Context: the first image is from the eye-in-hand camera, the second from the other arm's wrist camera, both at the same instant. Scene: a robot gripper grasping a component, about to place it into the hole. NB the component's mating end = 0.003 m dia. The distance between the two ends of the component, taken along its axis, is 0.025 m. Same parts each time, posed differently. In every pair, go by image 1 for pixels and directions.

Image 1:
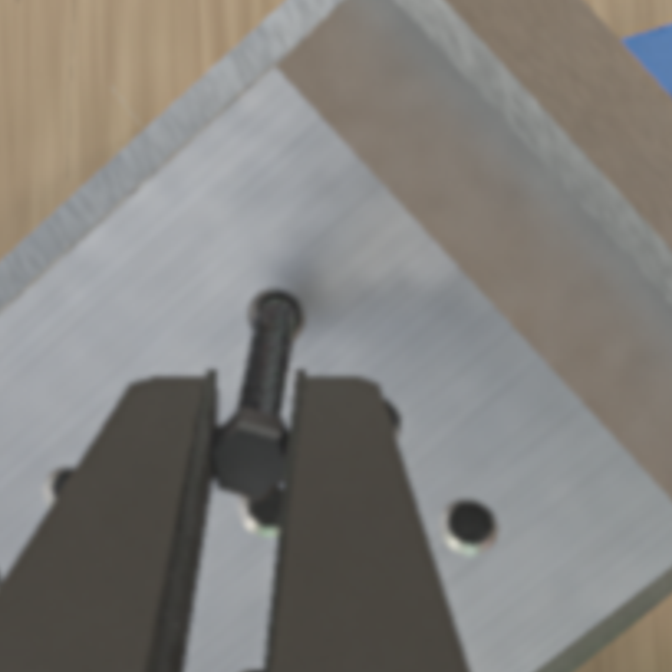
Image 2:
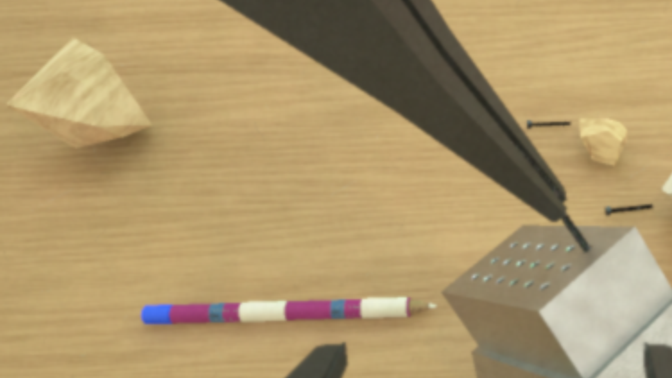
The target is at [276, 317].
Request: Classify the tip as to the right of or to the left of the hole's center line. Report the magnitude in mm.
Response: Right, 0.1 mm

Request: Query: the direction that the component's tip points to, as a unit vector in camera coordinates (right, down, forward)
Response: [0.00, -0.23, 0.97]

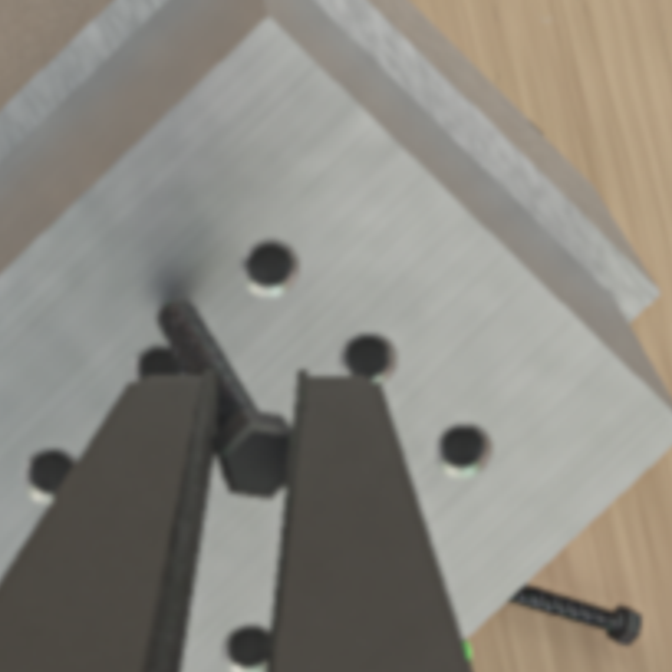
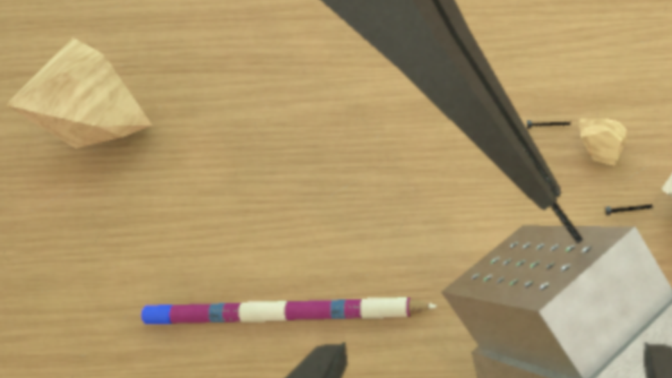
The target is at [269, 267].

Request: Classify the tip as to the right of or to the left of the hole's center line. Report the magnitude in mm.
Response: Left, 6.9 mm

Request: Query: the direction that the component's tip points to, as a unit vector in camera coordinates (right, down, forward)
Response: [-0.30, -0.24, 0.92]
